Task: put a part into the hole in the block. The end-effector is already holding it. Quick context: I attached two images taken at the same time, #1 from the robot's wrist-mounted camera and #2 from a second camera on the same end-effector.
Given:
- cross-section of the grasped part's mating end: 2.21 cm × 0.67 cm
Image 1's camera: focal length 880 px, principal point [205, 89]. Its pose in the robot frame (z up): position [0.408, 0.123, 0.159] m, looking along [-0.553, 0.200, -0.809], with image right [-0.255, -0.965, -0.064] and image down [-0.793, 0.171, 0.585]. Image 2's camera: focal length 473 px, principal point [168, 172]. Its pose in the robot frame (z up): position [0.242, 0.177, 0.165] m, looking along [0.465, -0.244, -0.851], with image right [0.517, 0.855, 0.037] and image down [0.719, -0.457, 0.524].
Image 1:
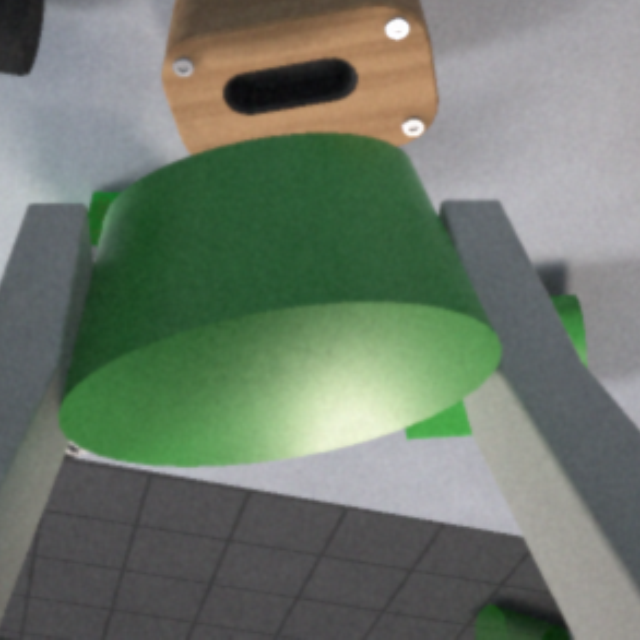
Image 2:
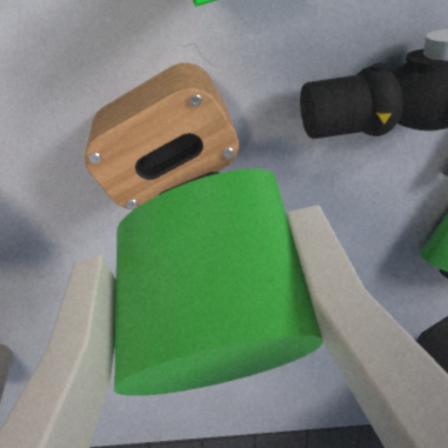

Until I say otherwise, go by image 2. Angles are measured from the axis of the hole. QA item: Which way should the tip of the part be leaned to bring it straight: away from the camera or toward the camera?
The tip should be leaned 16° away from the camera.
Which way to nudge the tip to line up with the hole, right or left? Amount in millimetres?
left, 6 mm
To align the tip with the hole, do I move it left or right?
left
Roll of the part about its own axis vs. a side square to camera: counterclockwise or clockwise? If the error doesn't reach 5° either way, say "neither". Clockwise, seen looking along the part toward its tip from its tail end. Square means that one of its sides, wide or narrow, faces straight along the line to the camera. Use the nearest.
counterclockwise
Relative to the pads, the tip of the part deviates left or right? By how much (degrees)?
0°
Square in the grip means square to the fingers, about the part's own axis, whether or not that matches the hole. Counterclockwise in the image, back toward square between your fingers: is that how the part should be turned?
No
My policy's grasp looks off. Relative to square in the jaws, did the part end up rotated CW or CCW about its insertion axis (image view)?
CCW
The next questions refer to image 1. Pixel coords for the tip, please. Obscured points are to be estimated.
[255, 177]
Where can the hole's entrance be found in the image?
[289, 87]
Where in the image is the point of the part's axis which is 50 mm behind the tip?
[274, 373]
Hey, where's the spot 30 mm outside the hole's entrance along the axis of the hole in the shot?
[292, 197]
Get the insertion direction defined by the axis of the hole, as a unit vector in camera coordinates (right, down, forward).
[0.06, -0.58, 0.81]
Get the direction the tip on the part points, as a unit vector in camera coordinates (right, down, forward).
[0.01, -0.35, 0.94]
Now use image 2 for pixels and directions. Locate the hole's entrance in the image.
[168, 157]
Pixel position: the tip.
[190, 188]
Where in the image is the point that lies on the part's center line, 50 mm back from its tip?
[210, 357]
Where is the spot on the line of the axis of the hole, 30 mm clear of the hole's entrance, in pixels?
[172, 209]
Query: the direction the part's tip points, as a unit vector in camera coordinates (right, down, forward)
[-0.06, -0.73, 0.68]
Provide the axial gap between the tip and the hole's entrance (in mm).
24 mm
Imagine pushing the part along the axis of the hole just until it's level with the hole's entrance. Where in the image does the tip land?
[184, 148]
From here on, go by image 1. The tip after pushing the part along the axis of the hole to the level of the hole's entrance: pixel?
[257, 92]
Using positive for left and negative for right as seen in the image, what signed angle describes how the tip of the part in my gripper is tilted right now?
4°
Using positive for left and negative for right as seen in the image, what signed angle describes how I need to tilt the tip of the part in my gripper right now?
-4°
